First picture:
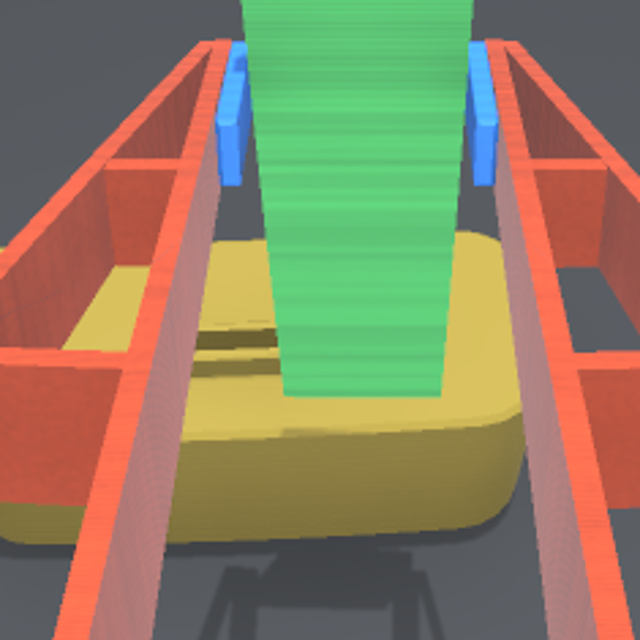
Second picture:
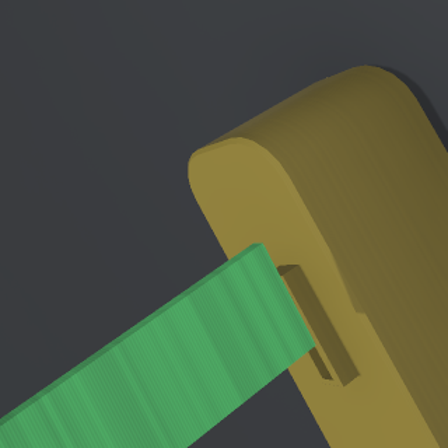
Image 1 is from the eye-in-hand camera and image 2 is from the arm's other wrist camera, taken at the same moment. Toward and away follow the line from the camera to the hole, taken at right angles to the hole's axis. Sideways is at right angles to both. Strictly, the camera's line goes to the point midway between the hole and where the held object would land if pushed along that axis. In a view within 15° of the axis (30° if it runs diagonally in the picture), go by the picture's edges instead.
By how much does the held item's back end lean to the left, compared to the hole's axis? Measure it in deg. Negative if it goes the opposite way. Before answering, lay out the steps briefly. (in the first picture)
Leading end at (362, 389)
50 mm back along its center line: (359, 181)
If it were straight, that would be at (369, 178)
The difference has a component of 10.1 px to the left
At about 8.55 px/mm, that's 10.1 / 8.55 = 1.2 mm
Its back end leans asin(1.2 / 50) = 1° that way, so its leading end points to the right
=> 1

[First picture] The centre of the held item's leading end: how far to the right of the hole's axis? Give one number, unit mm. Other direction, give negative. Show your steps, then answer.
Leading end at (362, 389), hole at (267, 338)
Gap along the axis ≈ 8.1 mm
Pushed straight in, it lands at (361, 415)
Its miss has a component of 92.2 px to the right
Scale that way ≈ 6.46 px/mm
Offset = 92.2 / 6.46 = 14.3 mm
=> 14.3

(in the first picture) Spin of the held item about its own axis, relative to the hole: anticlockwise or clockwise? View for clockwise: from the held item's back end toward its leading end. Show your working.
Across its leading end, its midline runs from (284, 388) to (440, 389)
Matched to the hole, that would run from (284, 394) to (440, 384)
So it's rolled about 4° clockwise
=> Clockwise

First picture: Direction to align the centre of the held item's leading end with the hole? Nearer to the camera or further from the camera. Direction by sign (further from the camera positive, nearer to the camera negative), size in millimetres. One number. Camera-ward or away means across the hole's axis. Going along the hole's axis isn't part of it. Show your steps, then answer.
The first picture: leading end at (362, 389), hole at (267, 338)
The second picture: leading end at (285, 293), hole at (301, 331)
Let g be the gap along the axis, d the offset away from the first picture's camera, and s the offset to the right in the first picture
s ≈ 14.3 mm
In the first picture it looks -8.6 mm out along the axis: 0.52 g + 0.85 d - 0.05 s = -8.6
In the second picture it looks -2.2 mm out along the axis: 0.87 g + 0.45 d - 0.2 s = -2.2
Solving: g = 8.1 mm, d = -14.2 mm
=> 14.2

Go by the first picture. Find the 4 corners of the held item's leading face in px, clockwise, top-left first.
(285, 380), (440, 380), (441, 398), (284, 397)

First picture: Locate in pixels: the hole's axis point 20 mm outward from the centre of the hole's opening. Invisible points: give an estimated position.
(261, 266)

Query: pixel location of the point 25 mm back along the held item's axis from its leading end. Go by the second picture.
(192, 361)

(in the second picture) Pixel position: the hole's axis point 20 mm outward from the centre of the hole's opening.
(235, 379)

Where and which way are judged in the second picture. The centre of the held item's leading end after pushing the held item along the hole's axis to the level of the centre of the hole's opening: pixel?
(313, 273)
